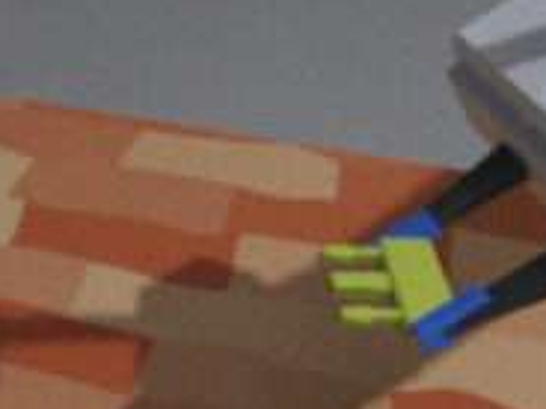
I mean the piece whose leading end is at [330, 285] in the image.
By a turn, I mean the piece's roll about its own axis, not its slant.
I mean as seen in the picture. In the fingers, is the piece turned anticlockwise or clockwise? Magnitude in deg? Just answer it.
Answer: Clockwise, 15 deg
